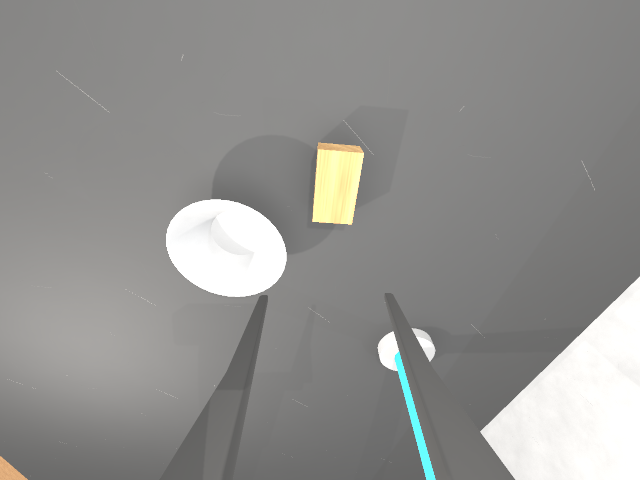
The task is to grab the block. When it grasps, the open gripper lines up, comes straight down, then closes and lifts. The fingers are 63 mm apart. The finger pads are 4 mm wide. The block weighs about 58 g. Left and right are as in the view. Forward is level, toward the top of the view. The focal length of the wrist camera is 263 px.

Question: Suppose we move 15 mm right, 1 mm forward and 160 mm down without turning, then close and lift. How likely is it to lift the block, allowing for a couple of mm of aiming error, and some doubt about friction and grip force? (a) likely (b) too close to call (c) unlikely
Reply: a

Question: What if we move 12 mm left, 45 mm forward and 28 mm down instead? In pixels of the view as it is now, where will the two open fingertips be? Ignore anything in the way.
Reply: [244, 199] and [361, 197]

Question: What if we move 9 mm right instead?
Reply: [283, 297] and [400, 295]
